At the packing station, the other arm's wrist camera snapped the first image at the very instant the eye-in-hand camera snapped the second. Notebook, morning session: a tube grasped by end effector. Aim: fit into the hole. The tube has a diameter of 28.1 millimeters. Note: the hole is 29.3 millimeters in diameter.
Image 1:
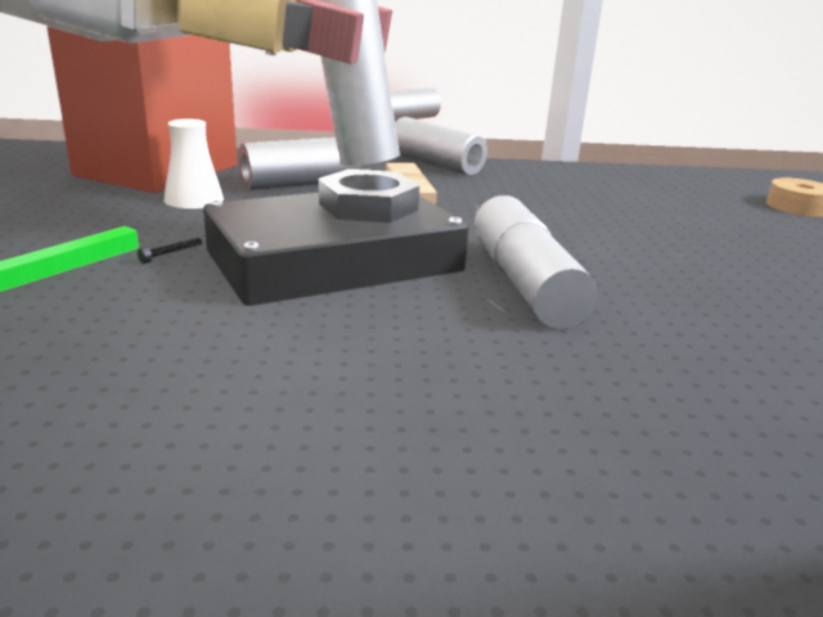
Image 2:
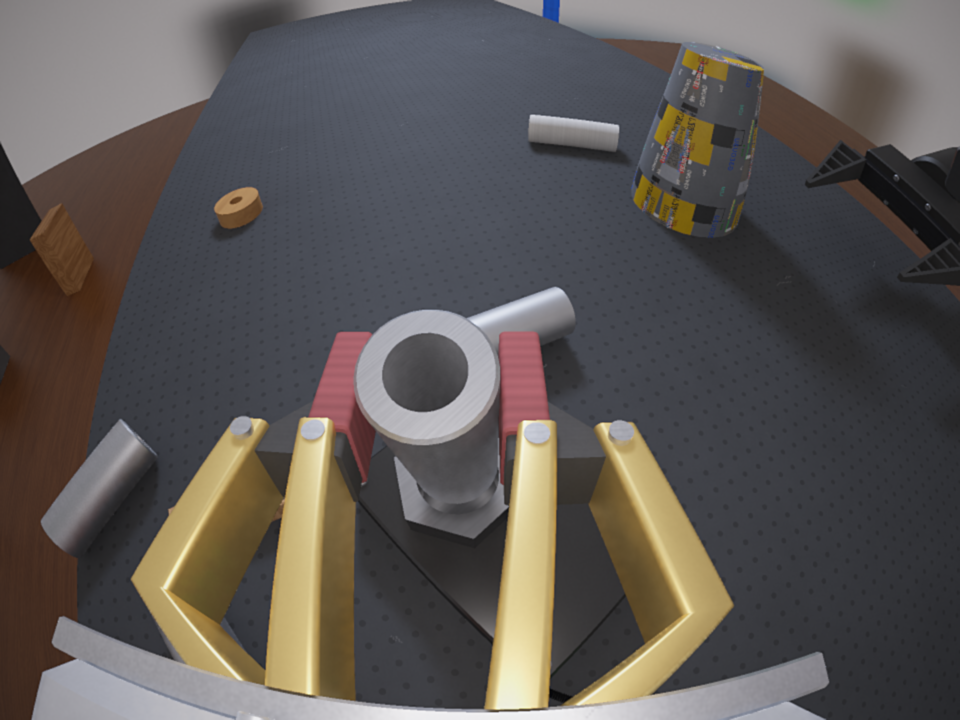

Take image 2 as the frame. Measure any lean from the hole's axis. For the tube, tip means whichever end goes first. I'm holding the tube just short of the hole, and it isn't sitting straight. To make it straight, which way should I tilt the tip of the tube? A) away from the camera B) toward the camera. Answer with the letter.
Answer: B

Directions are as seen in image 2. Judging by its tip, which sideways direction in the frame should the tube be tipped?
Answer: Left

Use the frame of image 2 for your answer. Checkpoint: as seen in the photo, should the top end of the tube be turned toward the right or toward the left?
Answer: right

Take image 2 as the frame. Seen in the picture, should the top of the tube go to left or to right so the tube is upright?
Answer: right
